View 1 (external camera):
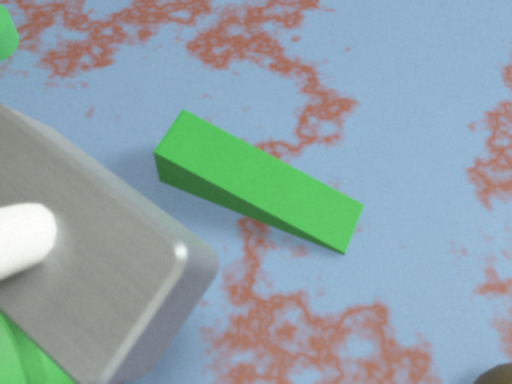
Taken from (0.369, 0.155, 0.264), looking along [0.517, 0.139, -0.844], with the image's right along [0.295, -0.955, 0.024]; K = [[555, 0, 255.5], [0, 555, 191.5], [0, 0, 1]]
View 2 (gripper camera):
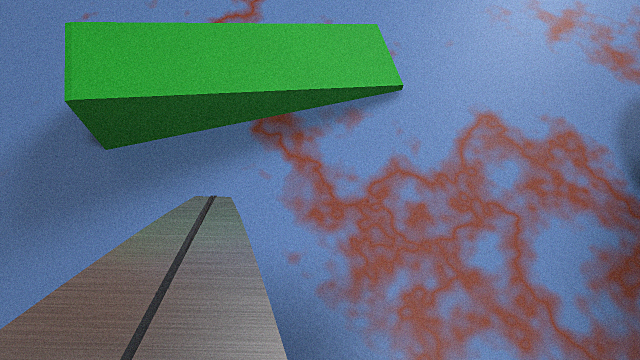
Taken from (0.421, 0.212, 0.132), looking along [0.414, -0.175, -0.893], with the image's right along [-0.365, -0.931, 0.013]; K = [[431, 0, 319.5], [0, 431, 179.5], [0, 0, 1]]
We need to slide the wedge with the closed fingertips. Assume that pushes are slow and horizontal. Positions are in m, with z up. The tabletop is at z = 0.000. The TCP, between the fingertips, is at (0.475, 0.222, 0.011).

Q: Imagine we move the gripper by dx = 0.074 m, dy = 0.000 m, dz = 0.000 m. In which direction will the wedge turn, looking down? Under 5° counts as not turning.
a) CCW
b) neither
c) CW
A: c
